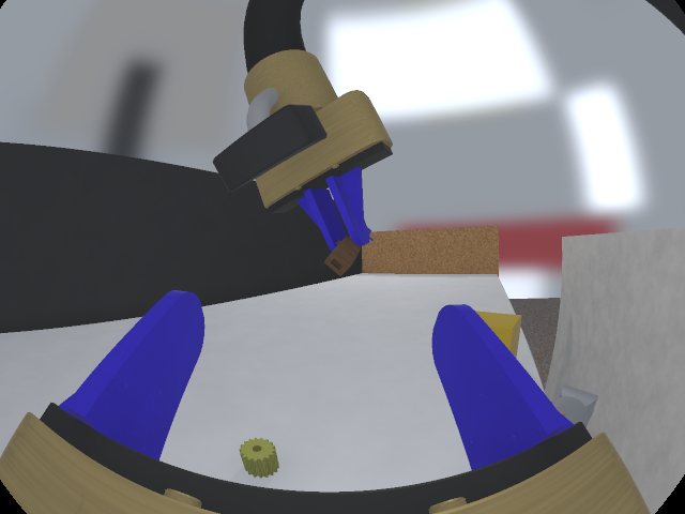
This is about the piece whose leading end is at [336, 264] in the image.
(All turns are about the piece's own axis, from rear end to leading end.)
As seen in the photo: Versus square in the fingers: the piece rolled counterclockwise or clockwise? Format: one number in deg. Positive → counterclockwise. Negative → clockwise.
22.3

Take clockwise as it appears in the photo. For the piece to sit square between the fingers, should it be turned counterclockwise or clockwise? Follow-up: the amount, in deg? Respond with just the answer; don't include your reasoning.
clockwise, 22.3 deg

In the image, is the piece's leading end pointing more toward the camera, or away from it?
toward

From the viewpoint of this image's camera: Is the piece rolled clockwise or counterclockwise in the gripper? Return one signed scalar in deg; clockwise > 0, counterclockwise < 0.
-22.3
